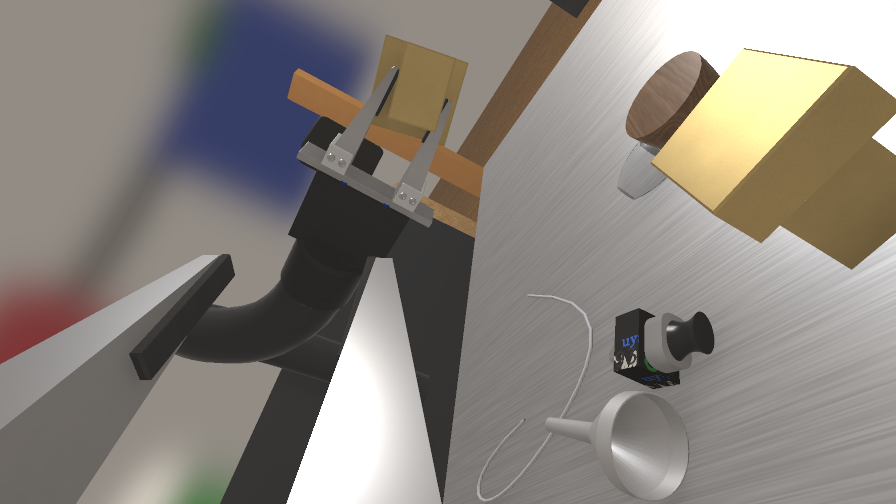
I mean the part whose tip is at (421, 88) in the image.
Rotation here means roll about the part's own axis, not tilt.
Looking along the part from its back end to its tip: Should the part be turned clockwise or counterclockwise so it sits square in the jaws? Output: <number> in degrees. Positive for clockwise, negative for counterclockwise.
-13.2

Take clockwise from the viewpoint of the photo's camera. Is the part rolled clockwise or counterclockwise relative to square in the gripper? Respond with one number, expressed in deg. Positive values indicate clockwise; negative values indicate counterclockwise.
-13.2

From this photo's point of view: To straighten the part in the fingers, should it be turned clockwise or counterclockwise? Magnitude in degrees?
13.2 degrees clockwise

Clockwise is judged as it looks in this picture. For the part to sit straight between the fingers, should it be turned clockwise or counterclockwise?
clockwise
